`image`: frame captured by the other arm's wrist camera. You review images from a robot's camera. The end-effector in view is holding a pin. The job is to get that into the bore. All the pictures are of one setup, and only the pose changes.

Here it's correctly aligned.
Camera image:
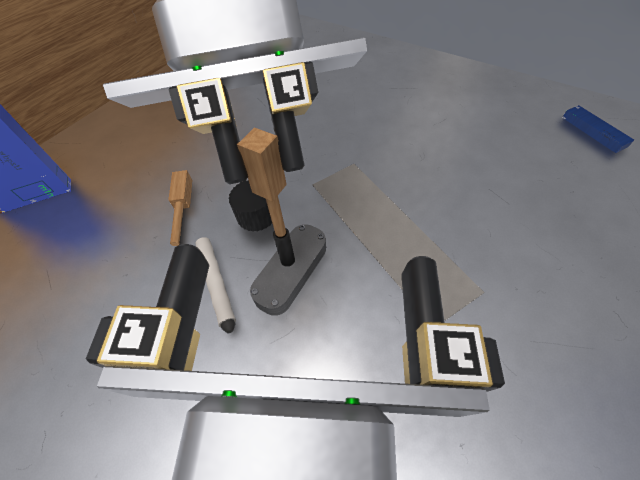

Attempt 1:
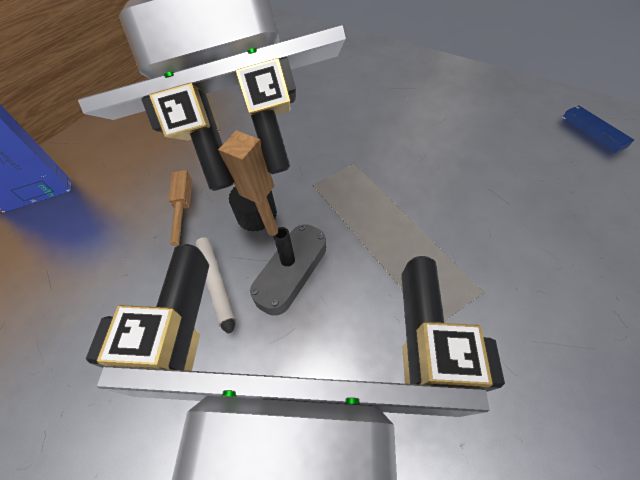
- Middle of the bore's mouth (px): x=280, y=233
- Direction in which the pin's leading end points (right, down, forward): [0.09, 0.50, 0.86]

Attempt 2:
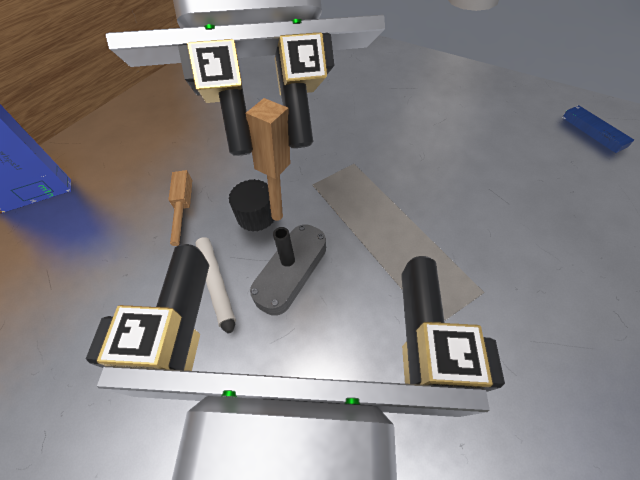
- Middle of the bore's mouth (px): x=280, y=233
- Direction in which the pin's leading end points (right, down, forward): [-0.04, 0.58, 0.82]

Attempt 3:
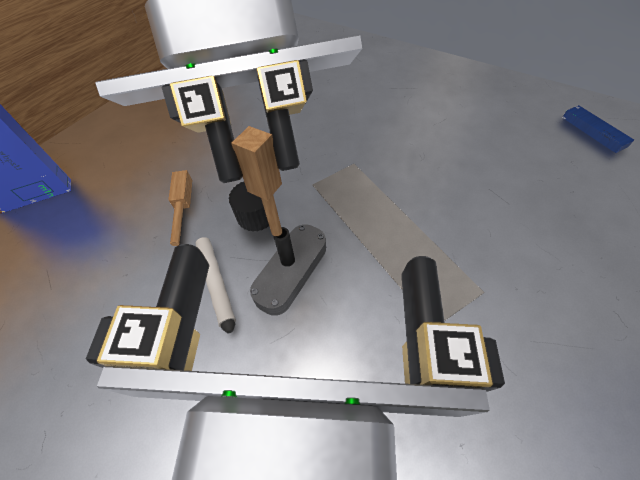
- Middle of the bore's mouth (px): x=280, y=233
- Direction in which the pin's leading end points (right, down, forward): [0.05, 0.56, 0.83]

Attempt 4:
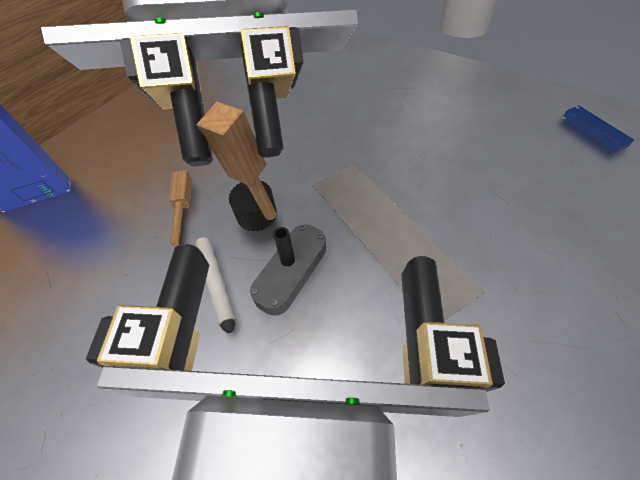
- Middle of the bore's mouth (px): x=280, y=233
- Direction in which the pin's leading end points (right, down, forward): [0.14, 0.44, 0.89]
